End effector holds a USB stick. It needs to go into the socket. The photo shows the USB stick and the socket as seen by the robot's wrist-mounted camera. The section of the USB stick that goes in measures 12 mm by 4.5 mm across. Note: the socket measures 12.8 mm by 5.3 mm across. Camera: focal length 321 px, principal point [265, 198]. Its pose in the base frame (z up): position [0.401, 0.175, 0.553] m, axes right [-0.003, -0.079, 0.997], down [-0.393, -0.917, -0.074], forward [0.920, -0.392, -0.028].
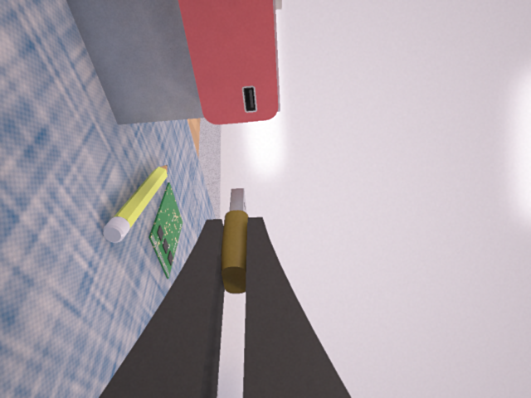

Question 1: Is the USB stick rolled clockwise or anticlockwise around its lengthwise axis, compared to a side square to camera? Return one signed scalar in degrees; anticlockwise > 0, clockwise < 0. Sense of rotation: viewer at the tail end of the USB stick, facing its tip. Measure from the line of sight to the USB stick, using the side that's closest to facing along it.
8
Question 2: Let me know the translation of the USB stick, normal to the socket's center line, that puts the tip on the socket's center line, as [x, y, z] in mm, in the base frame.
[-1.4, 4.5, 3.5]
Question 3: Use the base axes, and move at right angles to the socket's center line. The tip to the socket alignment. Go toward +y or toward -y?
+y
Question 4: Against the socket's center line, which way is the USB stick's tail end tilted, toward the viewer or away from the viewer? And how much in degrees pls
0 degrees
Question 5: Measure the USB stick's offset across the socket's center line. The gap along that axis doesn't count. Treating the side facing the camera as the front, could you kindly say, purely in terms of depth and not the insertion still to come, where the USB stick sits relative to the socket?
Behind it
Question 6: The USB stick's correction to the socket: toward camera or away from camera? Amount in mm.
Toward camera, 5.1 mm.
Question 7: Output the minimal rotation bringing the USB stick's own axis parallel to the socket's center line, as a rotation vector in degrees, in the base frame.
[0, 0, 0]
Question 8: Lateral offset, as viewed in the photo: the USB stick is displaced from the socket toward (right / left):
Left
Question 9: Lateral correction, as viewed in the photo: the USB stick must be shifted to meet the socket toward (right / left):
Right
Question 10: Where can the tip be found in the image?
[239, 201]
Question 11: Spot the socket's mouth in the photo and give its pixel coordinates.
[249, 99]
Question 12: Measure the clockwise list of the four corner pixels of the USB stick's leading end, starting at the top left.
[231, 188], [244, 187], [247, 213], [234, 213]
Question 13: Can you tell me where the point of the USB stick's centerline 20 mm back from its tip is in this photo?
[237, 244]
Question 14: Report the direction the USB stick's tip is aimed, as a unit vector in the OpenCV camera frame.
[-0.03, -0.65, 0.76]
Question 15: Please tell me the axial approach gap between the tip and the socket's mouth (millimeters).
74.0
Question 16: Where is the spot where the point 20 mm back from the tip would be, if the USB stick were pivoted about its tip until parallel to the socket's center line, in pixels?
[237, 244]
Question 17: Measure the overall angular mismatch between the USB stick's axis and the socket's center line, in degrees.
0
